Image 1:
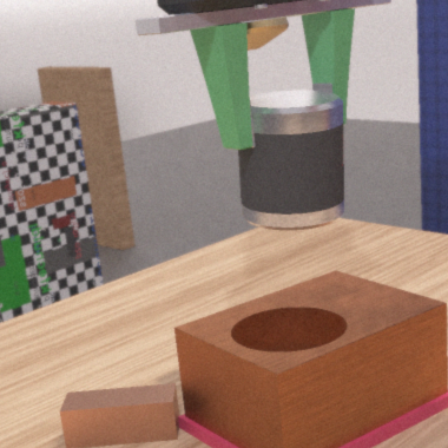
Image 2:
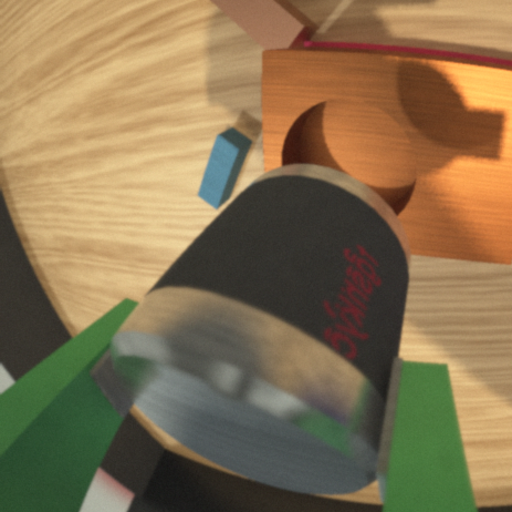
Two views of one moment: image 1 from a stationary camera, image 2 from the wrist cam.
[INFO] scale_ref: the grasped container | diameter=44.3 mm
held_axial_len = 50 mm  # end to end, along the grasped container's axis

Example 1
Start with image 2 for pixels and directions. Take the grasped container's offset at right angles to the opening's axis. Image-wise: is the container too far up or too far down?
Too far down

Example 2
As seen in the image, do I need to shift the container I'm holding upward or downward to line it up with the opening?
upward

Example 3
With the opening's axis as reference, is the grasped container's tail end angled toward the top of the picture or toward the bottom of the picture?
down
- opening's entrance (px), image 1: (288, 328)
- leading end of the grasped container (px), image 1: (293, 215)
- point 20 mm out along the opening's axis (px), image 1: (285, 286)
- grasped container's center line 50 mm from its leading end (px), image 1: (289, 99)
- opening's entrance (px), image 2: (345, 169)
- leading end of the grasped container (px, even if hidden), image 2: (319, 247)
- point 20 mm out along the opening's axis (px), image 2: (329, 191)
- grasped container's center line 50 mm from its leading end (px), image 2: (232, 443)
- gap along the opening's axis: 50.3 mm
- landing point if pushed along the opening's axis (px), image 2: (364, 172)
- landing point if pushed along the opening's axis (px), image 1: (300, 323)

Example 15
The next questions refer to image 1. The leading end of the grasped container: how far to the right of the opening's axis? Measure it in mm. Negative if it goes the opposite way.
5.6
